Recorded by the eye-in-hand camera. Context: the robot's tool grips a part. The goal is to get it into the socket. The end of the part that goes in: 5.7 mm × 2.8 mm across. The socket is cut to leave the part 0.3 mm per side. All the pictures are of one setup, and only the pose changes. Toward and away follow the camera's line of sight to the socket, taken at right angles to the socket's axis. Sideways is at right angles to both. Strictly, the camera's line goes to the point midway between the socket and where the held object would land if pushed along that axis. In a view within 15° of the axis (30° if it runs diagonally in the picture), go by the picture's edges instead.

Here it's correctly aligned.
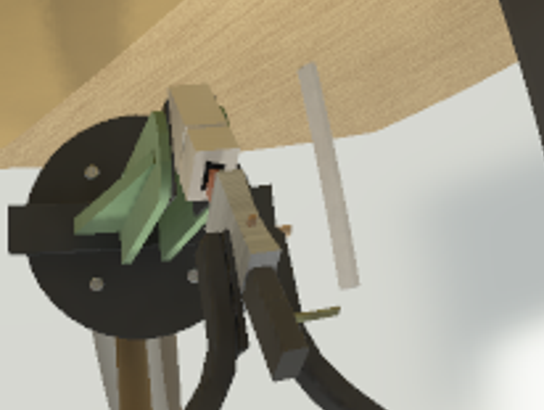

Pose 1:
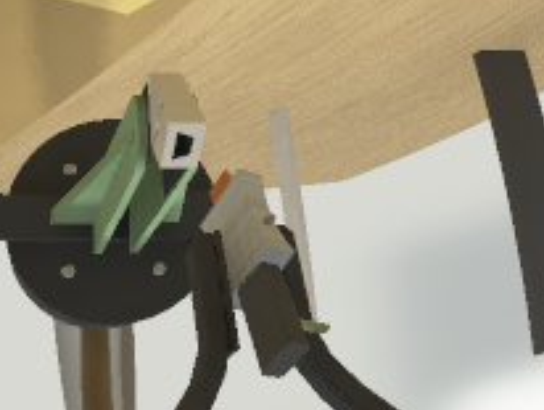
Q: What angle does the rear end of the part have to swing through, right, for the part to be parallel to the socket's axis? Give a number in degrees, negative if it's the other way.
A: 3.2

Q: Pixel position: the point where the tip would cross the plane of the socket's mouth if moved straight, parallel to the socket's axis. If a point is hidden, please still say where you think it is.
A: (191, 113)

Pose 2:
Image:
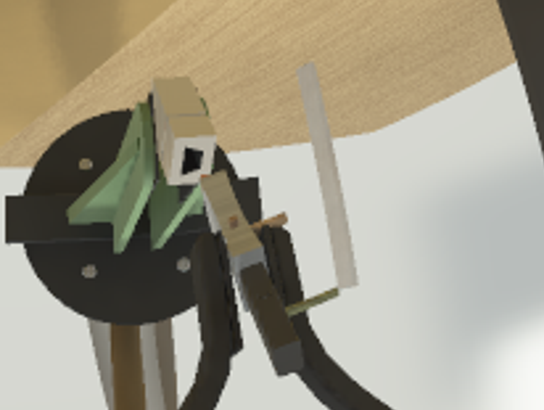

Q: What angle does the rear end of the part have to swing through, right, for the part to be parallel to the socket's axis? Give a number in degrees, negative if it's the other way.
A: -1.5

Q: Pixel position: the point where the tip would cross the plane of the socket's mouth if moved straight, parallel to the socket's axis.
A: (194, 146)
